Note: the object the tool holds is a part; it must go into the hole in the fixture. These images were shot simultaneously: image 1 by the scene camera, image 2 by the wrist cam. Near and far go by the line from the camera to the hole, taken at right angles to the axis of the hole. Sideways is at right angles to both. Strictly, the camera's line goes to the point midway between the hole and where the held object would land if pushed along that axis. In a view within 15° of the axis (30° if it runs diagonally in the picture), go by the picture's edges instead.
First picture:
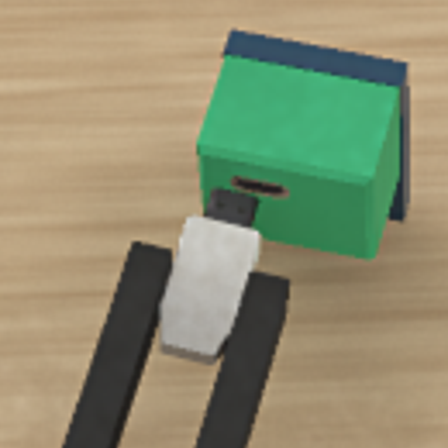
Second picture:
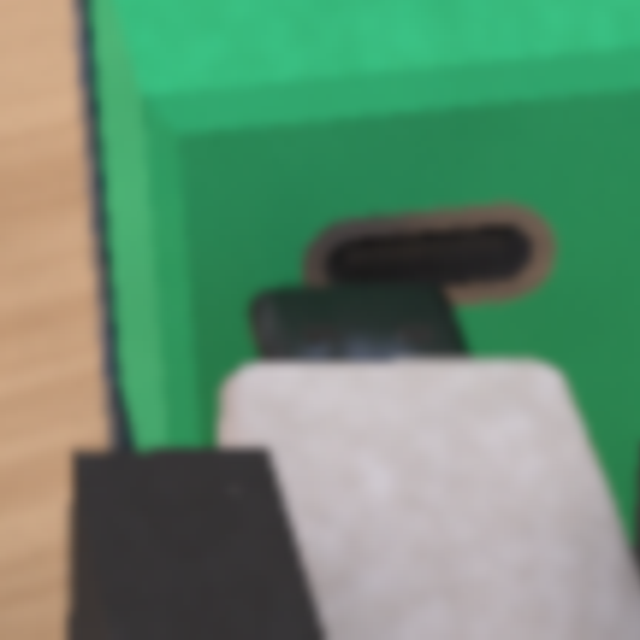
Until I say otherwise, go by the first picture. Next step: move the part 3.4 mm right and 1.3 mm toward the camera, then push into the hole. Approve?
Not yet. Swing the part's tail end 5° toward the camera, pivoting on its tip. Roll it 6° counterclockwise, as seen from its tail end. Then make that move, and push it straight in.

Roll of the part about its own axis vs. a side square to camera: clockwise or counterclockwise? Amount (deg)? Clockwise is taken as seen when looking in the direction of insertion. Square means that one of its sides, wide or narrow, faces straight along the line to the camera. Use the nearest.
Hard to tell from this view: somewhere between 0° and 32° counterclockwise. A closer look or another angle would help.
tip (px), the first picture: (236, 194)
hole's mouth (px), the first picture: (259, 187)
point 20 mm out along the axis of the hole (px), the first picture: (228, 287)
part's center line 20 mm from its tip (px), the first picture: (204, 299)
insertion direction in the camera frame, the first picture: [0.20, -0.76, 0.62]
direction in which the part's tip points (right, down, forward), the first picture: [0.21, -0.81, 0.54]
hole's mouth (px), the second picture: (428, 259)
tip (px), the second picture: (348, 306)
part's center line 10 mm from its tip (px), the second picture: (403, 479)
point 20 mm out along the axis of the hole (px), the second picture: (560, 578)
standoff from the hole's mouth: 1.8 mm
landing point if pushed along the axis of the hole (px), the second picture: (339, 280)
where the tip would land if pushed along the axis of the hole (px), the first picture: (238, 185)

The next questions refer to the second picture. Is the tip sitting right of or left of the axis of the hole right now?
left

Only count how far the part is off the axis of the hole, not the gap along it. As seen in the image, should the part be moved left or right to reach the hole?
Right
